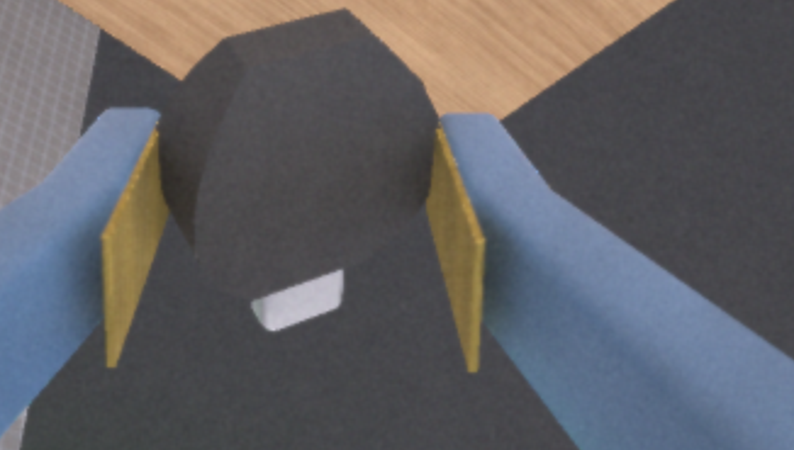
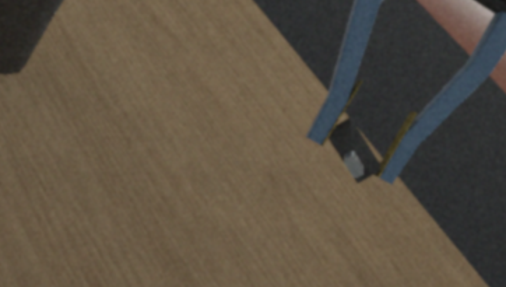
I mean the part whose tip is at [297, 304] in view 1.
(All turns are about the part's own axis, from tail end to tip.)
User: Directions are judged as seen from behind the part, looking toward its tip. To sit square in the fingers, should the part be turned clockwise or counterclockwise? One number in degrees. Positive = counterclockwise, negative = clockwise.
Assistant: -27
